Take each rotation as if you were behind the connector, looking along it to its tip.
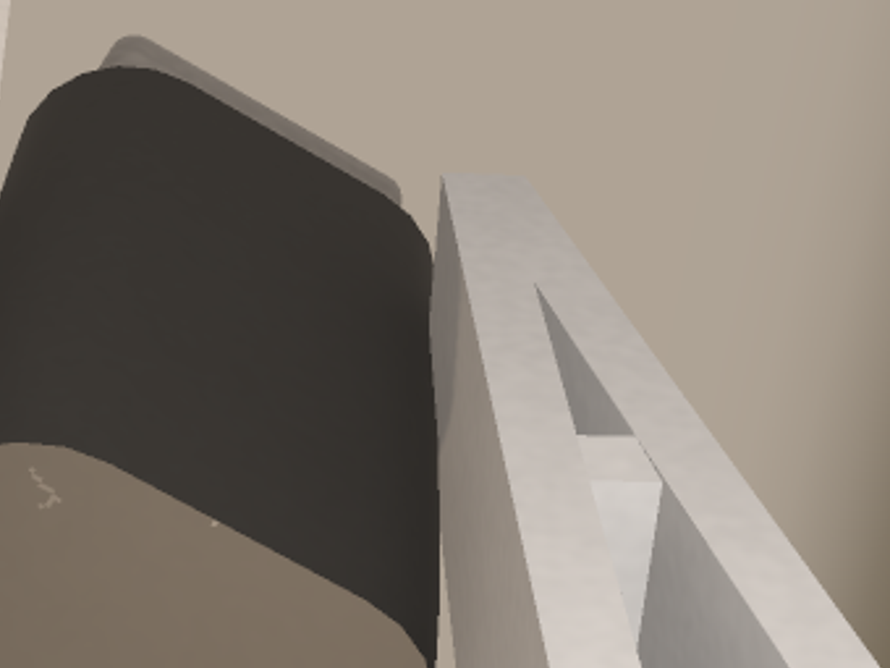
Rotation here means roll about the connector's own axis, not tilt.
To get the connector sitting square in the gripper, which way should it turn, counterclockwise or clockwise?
Counterclockwise
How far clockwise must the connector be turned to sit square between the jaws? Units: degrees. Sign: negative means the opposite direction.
-29
